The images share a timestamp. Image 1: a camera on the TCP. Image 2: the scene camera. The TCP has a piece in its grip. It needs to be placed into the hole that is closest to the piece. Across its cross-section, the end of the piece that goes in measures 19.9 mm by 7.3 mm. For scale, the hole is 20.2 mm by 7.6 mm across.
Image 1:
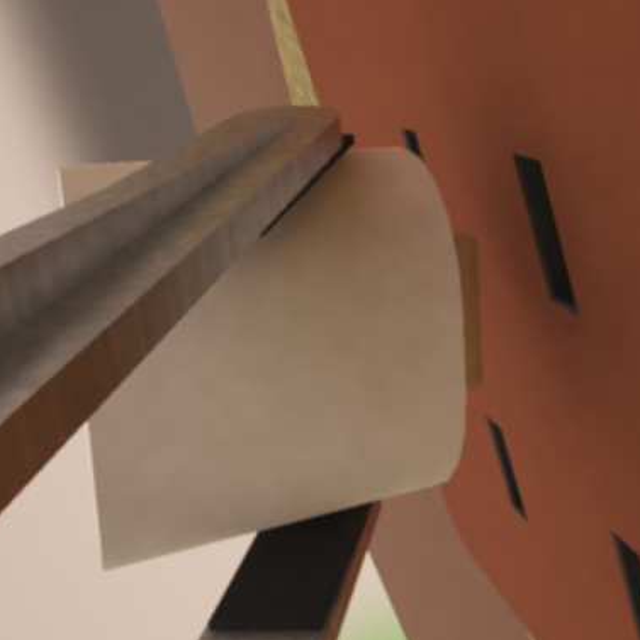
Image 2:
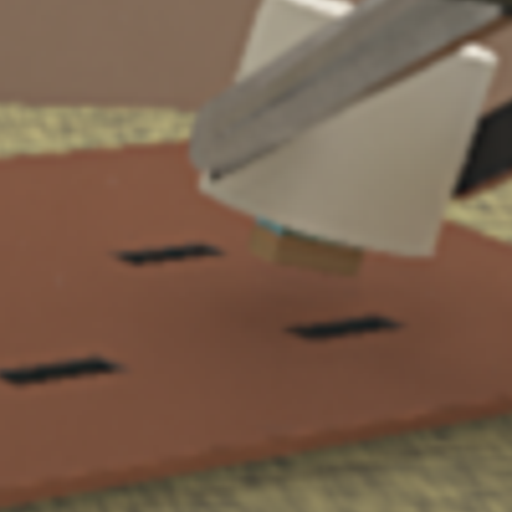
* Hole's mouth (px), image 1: (545, 234)
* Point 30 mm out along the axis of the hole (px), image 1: (317, 320)
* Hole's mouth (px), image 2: (345, 327)
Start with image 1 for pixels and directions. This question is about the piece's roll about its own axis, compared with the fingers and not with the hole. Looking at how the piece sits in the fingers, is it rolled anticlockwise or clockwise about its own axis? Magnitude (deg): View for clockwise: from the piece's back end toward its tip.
10.0 degrees anticlockwise
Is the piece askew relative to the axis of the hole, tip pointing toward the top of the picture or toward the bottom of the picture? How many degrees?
12.3 degrees down
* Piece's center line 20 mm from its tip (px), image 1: (313, 329)
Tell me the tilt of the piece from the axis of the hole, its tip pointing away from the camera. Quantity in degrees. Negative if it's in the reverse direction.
7.5
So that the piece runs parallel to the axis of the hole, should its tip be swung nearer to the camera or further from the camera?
Nearer
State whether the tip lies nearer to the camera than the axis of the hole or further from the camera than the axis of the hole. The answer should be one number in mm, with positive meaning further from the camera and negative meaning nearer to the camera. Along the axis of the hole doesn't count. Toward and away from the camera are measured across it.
7.0
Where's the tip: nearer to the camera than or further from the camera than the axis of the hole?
Further
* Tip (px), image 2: (301, 264)
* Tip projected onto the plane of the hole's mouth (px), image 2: (295, 324)
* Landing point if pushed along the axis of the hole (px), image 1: (542, 276)
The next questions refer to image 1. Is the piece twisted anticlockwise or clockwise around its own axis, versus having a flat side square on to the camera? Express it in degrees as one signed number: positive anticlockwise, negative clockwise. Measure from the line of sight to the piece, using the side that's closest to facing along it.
-15.6
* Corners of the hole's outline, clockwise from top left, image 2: (285, 328), (376, 315), (404, 326), (312, 340)
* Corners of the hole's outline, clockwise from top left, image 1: (514, 157), (538, 162), (576, 311), (551, 298)
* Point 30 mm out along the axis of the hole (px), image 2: (363, 160)
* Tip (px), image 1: (469, 305)
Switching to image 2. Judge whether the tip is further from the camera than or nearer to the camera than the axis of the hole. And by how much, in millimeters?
0.7 mm nearer
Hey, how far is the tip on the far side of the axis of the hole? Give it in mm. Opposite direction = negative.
-0.7
